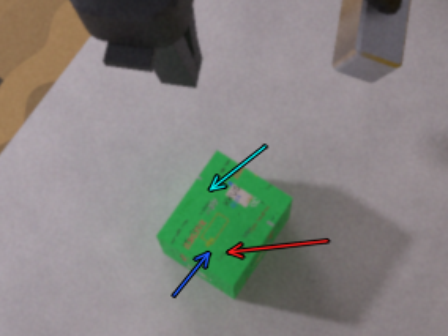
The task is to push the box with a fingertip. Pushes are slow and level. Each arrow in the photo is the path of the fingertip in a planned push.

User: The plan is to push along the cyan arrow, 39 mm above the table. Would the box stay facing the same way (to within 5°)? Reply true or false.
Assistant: false
